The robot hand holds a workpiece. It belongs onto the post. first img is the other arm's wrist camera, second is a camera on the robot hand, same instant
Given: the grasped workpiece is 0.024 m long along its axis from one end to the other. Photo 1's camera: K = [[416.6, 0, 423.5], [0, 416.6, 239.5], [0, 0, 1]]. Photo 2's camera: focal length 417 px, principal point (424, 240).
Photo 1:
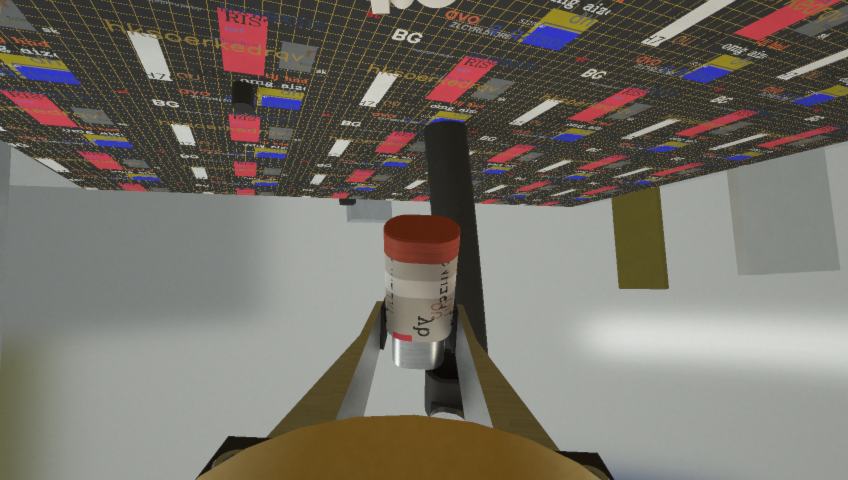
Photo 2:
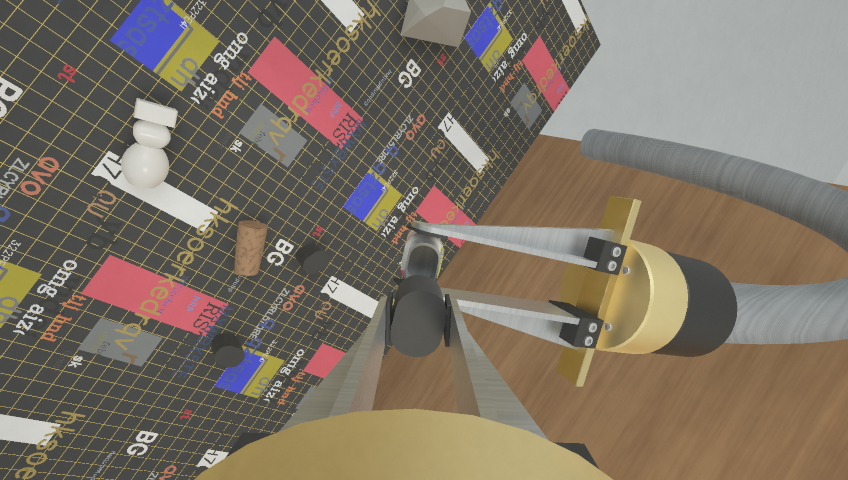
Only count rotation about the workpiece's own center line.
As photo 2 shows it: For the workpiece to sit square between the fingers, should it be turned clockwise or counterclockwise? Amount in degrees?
Counterclockwise, 11 deg
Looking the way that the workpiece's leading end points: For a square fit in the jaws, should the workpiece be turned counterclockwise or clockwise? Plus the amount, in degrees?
Counterclockwise, 11 deg
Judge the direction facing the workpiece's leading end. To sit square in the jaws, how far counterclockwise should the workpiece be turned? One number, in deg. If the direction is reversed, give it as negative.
-11
